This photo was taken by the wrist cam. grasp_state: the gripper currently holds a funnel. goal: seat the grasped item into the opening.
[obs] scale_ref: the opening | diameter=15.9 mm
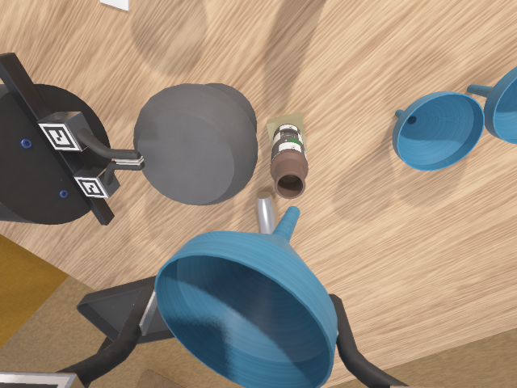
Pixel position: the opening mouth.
(289,186)
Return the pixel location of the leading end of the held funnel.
(293,211)
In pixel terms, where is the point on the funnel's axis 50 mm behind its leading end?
(259,279)
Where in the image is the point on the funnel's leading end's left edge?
(287,211)
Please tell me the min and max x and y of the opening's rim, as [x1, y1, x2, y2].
[277, 174, 302, 197]
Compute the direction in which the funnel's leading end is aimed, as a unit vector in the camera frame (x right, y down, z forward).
[0.36, -0.43, 0.83]
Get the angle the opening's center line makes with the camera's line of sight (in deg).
28 degrees
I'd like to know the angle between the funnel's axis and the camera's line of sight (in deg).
33 degrees
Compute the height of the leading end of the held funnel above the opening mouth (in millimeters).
26.9 mm
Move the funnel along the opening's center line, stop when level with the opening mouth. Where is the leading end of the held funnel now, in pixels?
(292,187)
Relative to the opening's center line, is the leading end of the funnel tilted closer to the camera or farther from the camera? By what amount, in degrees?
farther, 5 degrees
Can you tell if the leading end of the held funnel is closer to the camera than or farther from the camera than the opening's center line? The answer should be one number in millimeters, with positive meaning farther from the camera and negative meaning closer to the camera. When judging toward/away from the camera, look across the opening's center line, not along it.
1.0
